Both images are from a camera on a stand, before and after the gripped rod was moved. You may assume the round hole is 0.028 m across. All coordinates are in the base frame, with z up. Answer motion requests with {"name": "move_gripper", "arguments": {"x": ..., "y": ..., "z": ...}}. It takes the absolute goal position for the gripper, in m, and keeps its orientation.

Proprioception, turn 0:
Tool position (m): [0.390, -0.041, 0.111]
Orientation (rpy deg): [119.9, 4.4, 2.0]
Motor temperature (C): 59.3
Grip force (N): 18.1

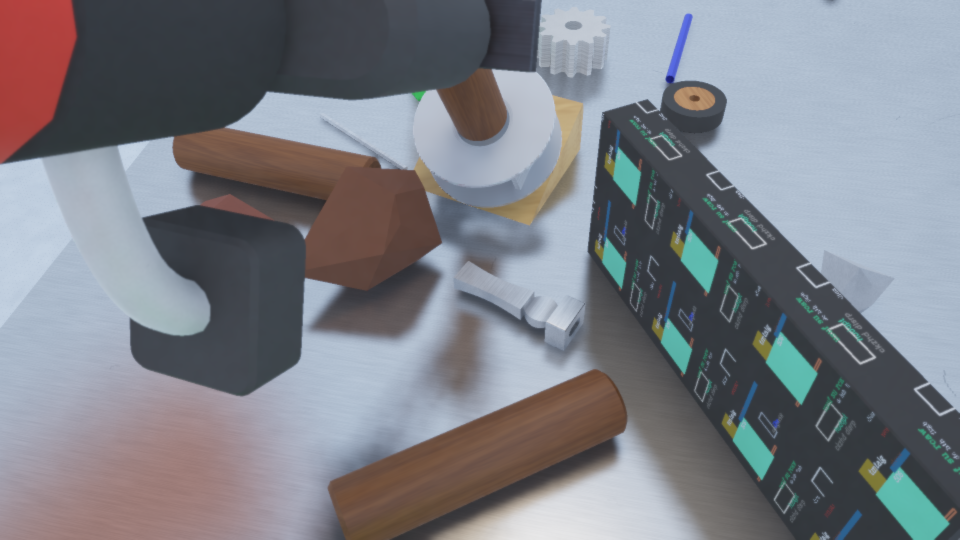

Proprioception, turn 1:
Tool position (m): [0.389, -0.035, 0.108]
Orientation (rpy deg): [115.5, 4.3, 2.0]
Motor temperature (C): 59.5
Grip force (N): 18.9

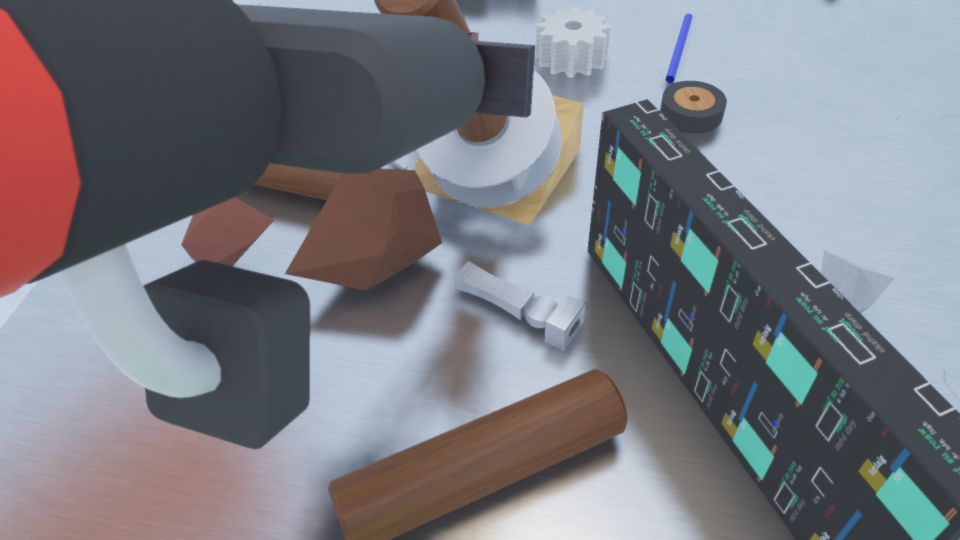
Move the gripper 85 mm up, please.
{"name": "move_gripper", "arguments": {"x": 0.389, "y": -0.035, "z": 0.193}}
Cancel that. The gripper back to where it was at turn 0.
{"name": "move_gripper", "arguments": {"x": 0.390, "y": -0.041, "z": 0.111}}
